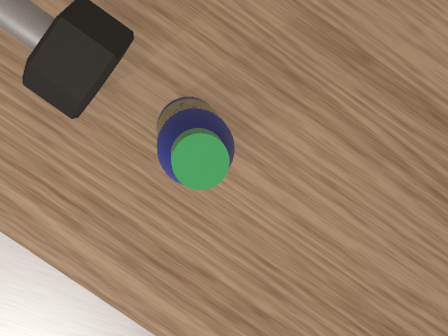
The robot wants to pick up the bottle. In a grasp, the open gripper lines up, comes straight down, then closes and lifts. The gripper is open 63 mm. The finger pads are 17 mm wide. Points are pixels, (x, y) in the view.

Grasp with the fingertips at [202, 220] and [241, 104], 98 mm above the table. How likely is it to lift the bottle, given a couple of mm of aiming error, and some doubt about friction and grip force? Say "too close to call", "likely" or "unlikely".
likely
